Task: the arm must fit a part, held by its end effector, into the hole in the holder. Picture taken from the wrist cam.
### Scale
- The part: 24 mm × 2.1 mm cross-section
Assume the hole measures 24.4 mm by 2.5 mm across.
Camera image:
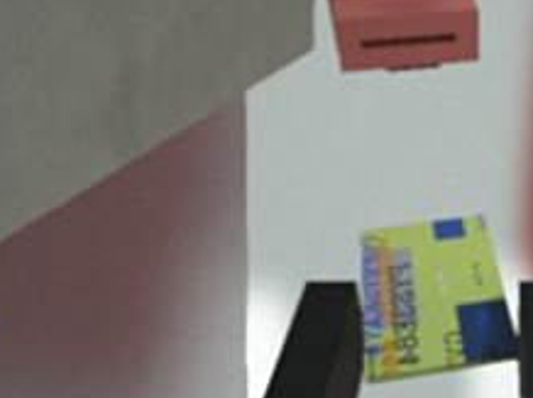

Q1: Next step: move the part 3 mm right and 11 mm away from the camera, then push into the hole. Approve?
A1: Not yet. That move goes the wrong way. Shift the part 3 mm right and 11 mm towards the camera. Then slide it straight in.
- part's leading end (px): [423, 225]
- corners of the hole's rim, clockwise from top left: [360, 40], [455, 33], [456, 42], [361, 49]
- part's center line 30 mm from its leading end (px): [443, 358]
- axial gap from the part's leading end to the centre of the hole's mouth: 56 mm
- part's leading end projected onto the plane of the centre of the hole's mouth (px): [402, 82]
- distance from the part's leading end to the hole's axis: 12 mm
